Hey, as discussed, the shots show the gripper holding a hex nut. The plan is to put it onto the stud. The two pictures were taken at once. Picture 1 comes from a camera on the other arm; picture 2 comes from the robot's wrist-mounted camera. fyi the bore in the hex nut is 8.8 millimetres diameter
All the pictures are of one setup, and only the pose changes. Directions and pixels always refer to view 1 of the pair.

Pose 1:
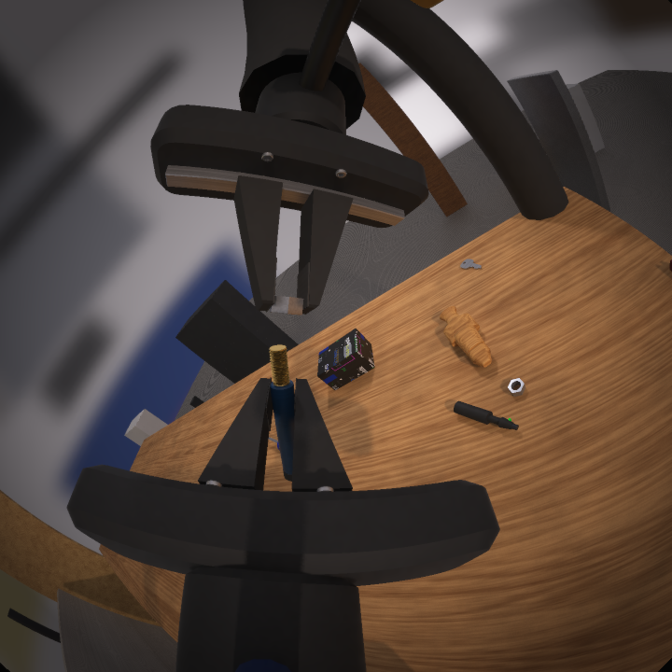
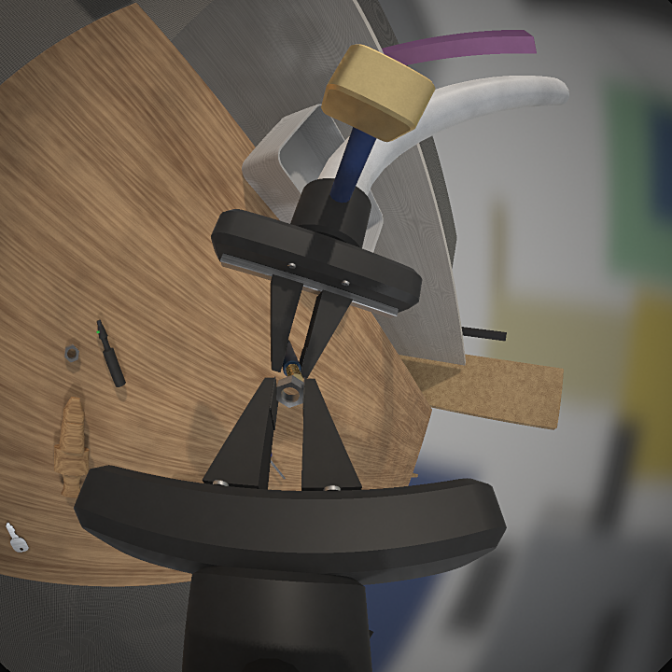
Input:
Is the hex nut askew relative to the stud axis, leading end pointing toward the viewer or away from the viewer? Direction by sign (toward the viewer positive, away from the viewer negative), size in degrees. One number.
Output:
11
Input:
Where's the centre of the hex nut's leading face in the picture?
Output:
(285, 313)
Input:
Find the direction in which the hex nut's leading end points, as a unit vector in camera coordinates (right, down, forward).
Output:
[-0.09, 0.99, 0.05]
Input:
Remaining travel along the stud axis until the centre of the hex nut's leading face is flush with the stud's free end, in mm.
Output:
15 mm

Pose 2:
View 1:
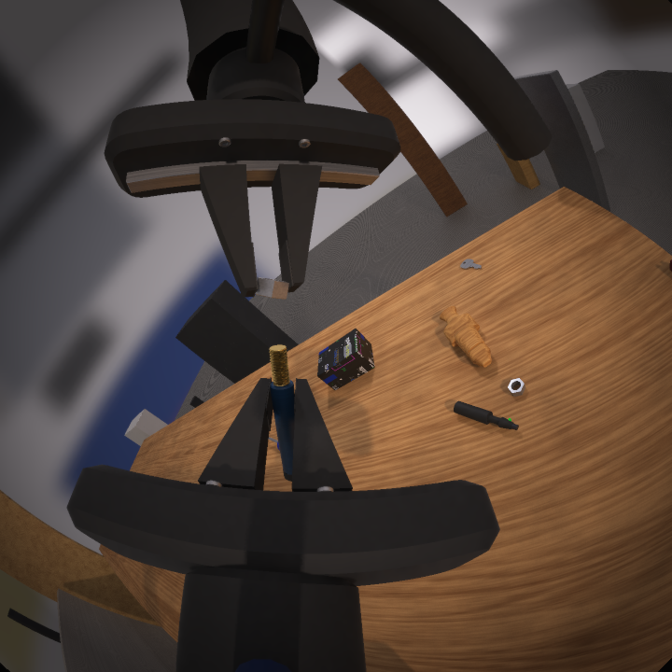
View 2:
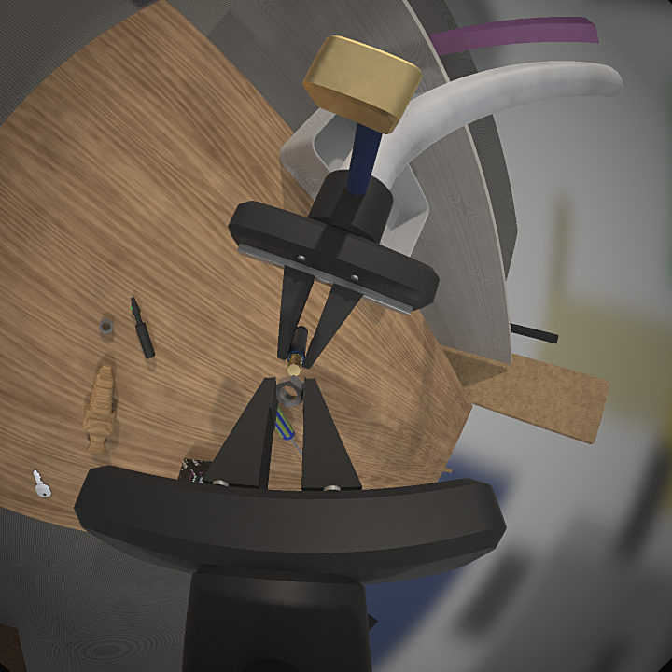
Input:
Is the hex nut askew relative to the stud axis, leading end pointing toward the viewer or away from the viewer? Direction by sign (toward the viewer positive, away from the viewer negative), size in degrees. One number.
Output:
2
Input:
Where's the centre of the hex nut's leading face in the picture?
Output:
(270, 296)
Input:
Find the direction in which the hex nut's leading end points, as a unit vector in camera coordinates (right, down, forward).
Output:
[-0.19, 0.97, 0.17]
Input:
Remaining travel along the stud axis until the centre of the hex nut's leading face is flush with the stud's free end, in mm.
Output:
23 mm

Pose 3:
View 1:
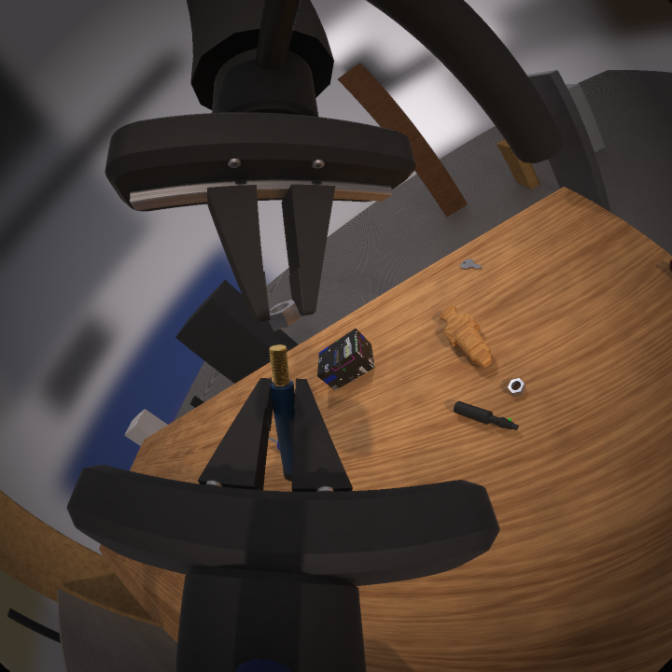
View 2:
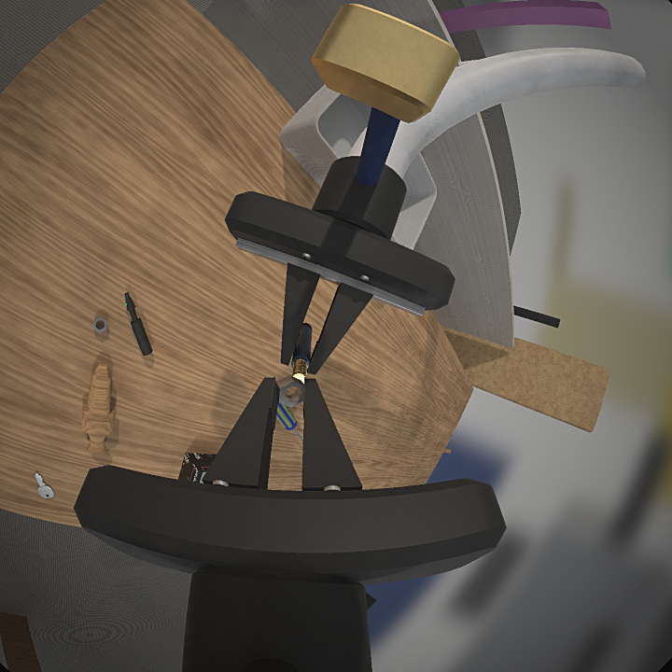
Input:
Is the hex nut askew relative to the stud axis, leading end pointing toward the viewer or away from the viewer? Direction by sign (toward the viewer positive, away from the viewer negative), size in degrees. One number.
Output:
-5
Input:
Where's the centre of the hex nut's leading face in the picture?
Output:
(286, 321)
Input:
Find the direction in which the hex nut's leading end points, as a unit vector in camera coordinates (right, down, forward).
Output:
[0.36, 0.84, 0.40]
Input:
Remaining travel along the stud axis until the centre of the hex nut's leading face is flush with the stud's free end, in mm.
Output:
11 mm
